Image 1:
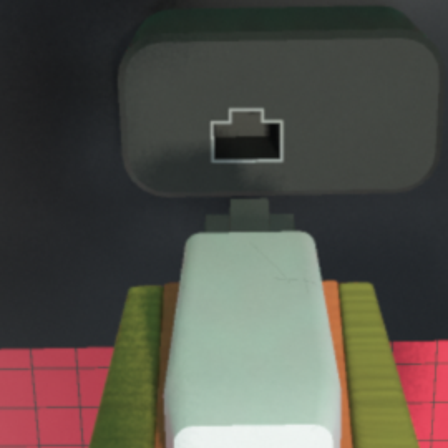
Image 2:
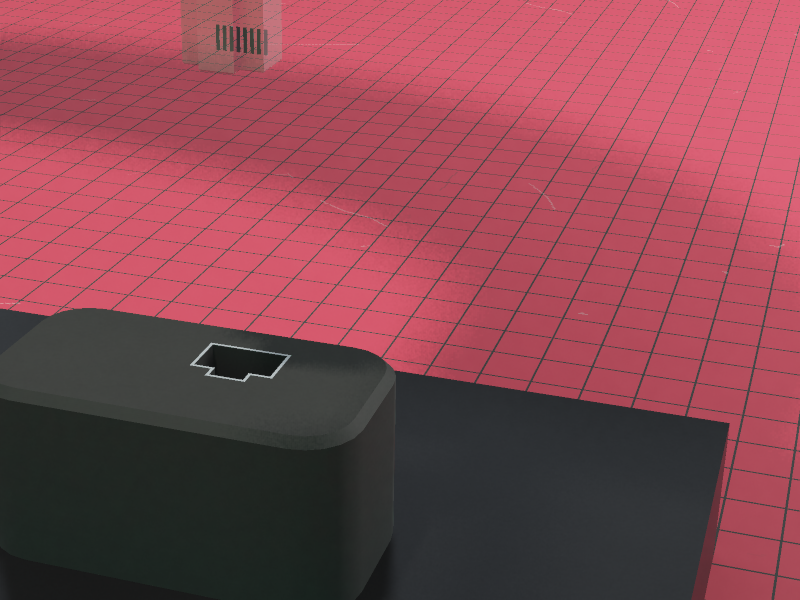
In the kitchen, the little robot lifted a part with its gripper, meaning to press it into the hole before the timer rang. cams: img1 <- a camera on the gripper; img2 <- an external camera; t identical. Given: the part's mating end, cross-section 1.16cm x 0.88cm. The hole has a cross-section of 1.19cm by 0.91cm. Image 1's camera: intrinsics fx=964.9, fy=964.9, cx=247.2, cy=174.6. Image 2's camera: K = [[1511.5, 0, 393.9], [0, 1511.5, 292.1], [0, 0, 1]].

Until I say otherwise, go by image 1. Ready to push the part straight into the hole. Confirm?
Yes. It's lined up and straight, so guide it straight in.
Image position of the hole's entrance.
(246, 141)
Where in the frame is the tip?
(250, 236)
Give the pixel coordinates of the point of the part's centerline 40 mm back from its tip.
(252, 396)
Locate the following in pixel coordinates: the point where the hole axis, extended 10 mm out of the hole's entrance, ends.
(247, 158)
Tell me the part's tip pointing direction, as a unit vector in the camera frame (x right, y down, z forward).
[0.00, -0.32, 0.95]
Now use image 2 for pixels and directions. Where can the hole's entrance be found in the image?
(240, 360)
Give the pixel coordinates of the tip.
(232, 62)
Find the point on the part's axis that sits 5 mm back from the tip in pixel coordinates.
(231, 25)
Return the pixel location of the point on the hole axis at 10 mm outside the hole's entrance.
(239, 298)
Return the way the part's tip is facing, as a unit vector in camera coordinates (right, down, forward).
[-0.02, 0.91, 0.42]
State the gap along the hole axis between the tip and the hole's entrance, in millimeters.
44.8 mm
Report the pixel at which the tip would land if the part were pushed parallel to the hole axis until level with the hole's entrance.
(240, 360)
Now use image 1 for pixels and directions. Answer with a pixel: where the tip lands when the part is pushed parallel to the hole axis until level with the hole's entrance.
(246, 141)
